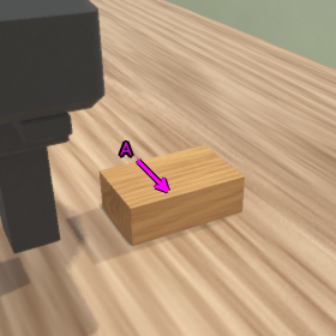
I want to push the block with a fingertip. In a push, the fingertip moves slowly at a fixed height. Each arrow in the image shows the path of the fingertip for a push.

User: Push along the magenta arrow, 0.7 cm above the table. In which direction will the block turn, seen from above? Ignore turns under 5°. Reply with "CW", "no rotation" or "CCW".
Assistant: no rotation
